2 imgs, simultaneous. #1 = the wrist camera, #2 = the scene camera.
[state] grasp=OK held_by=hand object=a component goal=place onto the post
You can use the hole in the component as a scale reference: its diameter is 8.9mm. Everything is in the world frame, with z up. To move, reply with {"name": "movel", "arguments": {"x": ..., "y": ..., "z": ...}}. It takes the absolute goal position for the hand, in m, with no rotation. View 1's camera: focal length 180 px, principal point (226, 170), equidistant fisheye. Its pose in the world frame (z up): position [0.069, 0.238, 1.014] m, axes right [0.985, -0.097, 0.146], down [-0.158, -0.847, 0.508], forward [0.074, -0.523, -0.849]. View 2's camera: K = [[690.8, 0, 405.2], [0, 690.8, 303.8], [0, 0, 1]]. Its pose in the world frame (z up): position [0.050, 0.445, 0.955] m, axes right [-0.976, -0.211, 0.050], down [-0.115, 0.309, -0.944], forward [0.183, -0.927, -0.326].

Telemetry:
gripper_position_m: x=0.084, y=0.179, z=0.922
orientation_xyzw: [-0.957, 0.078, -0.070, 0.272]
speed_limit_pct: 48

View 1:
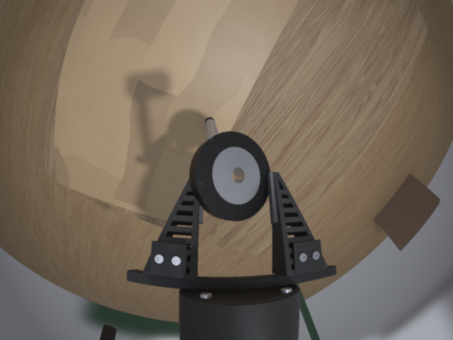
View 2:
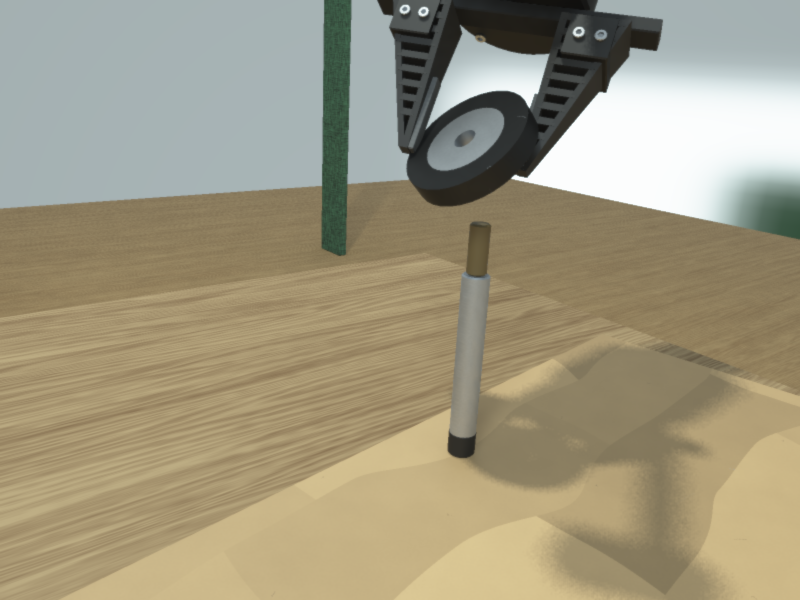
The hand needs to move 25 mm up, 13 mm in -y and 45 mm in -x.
{"name": "movel", "arguments": {"x": 0.039, "y": 0.166, "z": 0.947}}
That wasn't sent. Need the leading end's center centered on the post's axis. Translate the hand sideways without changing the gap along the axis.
{"name": "movel", "arguments": {"x": 0.080, "y": 0.179, "z": 0.922}}
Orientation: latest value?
[-0.957, 0.078, -0.070, 0.272]
